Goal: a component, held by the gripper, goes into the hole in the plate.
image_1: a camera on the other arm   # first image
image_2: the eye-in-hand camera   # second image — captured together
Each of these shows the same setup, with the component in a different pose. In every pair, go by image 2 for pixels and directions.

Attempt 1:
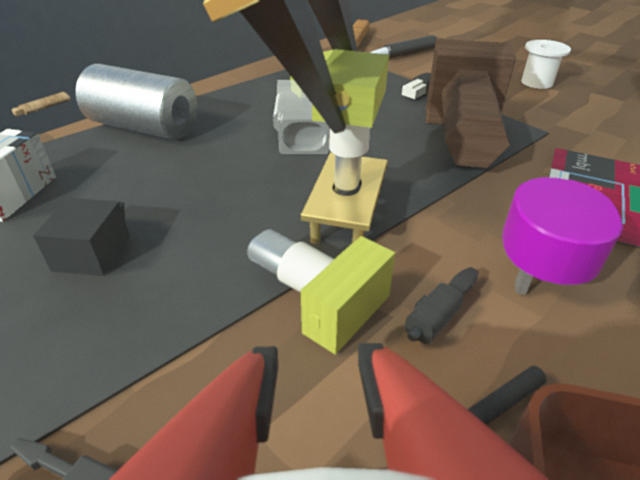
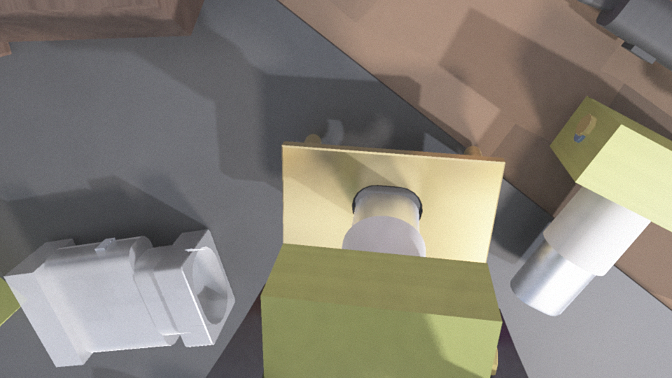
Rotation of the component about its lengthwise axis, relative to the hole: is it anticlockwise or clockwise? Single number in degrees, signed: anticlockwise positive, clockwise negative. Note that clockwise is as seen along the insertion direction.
0

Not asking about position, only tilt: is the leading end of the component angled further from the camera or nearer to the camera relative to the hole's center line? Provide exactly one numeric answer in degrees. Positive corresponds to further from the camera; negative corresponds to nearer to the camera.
0

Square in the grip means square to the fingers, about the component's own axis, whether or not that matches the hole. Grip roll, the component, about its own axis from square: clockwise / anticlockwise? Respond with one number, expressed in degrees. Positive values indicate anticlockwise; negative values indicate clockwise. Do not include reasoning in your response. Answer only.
0

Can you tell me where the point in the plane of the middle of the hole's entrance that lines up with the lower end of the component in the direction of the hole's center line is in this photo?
(386, 208)

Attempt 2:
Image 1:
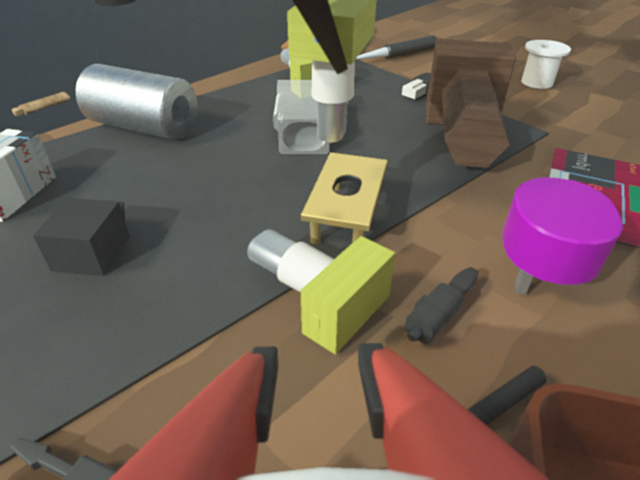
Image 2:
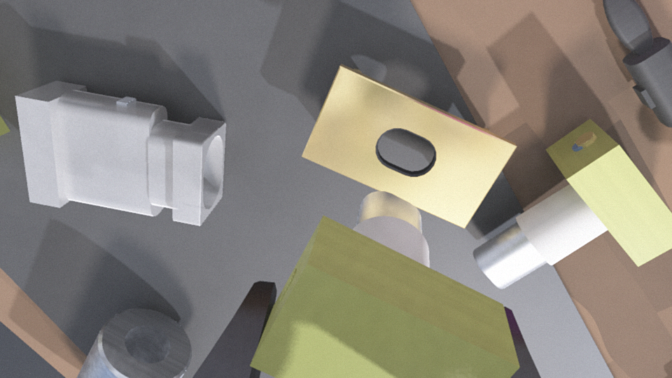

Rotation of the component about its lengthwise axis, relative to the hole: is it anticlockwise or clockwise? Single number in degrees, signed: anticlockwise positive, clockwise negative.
-3

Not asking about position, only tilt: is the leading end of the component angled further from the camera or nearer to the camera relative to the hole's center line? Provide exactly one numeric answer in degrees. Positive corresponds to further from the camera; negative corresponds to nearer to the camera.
0

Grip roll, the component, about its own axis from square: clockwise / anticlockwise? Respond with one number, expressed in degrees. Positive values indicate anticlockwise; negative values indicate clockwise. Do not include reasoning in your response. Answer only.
-24

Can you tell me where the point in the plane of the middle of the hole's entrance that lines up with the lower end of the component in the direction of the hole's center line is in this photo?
(392, 175)
